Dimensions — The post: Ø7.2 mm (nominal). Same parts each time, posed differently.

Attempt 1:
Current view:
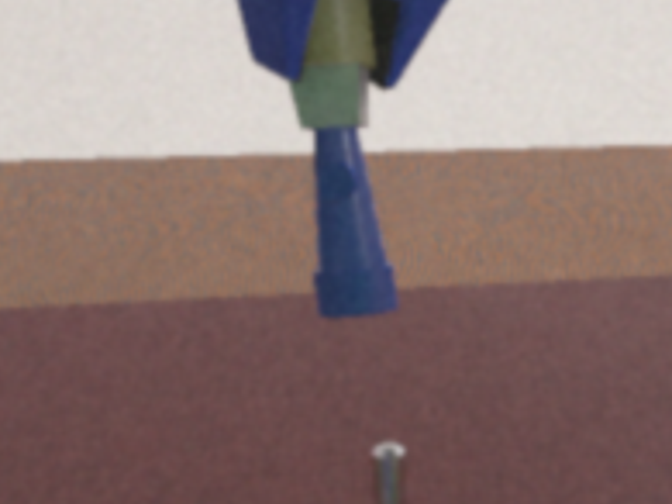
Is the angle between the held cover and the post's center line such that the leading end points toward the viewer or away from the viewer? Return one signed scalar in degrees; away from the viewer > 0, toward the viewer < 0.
0.6

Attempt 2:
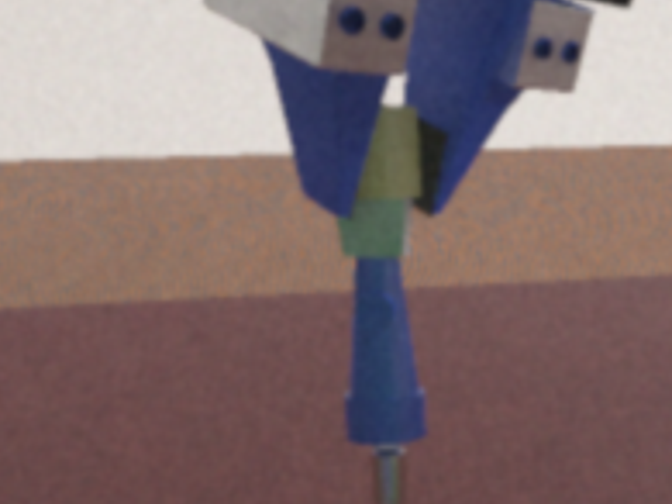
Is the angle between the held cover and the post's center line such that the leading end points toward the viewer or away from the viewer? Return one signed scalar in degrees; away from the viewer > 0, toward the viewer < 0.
0.0

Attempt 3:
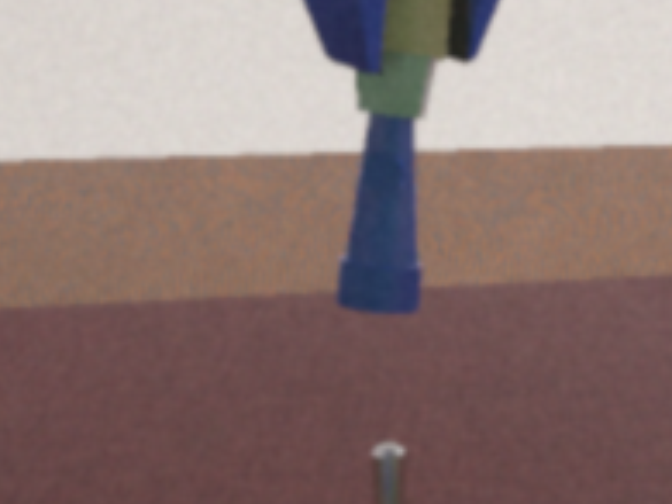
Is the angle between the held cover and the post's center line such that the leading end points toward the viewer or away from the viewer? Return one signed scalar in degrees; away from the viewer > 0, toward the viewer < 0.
4.0

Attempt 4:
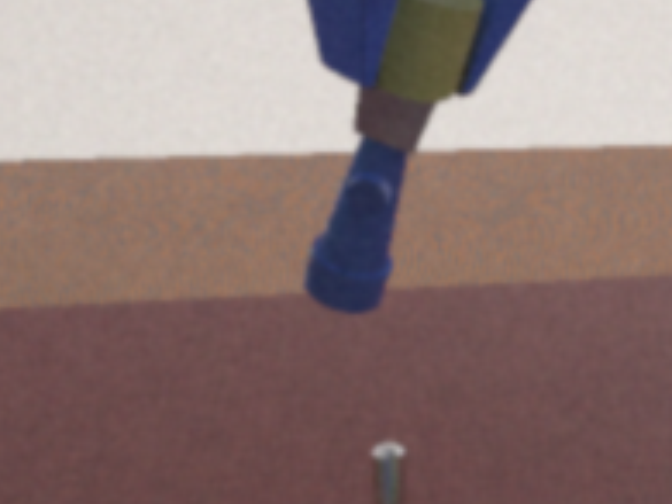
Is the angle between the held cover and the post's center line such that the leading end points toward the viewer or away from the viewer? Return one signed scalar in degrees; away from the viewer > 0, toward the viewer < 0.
30.6

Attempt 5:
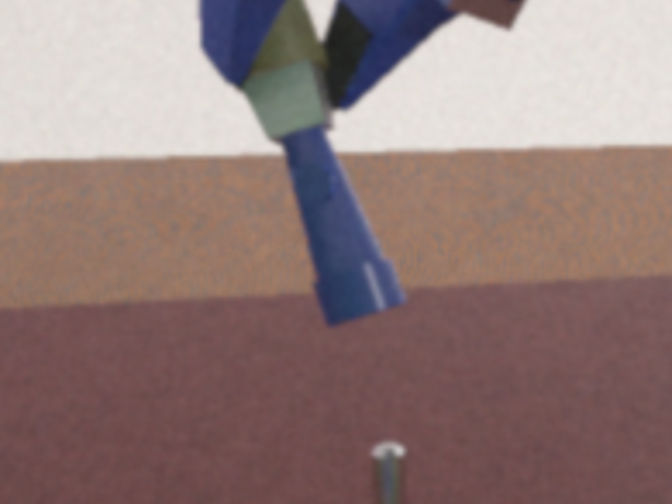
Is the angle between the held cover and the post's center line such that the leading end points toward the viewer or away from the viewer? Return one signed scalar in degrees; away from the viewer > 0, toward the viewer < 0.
-7.4

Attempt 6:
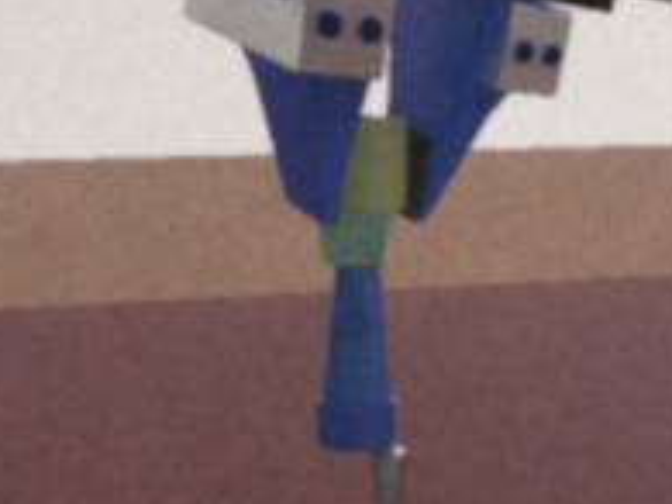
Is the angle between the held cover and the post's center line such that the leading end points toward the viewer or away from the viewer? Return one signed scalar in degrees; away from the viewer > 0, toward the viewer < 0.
1.9
